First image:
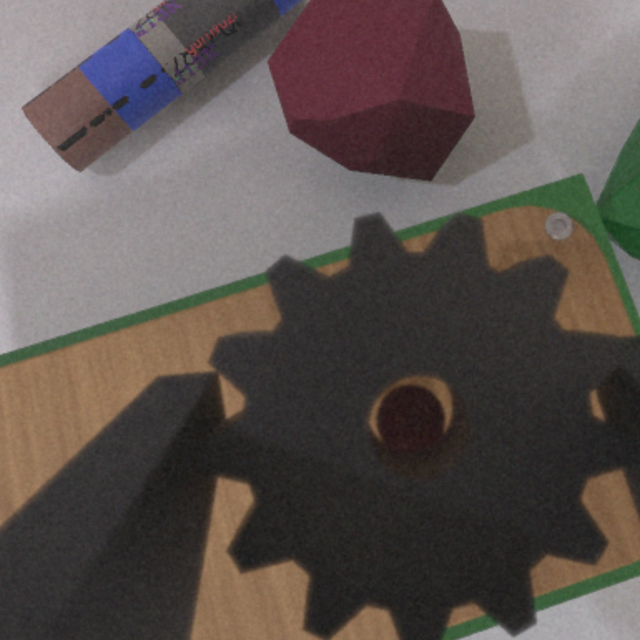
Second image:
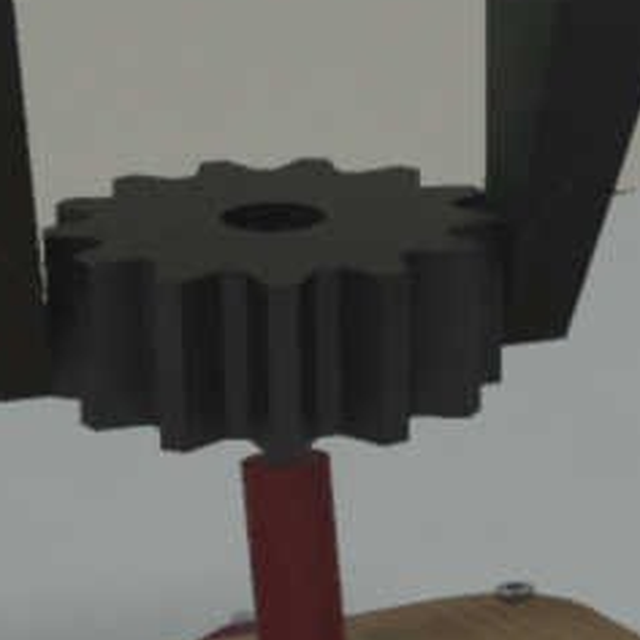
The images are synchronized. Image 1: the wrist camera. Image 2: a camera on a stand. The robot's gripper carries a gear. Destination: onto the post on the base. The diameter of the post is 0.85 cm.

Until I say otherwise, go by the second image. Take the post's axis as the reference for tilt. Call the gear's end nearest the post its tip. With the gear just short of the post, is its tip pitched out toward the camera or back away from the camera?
Back away from the camera
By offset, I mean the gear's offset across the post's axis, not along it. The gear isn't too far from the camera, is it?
Yes, it is.
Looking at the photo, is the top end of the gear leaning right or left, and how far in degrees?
Right, 4°
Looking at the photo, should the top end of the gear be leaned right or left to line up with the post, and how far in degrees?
Left, 4°
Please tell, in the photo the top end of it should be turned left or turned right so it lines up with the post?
left
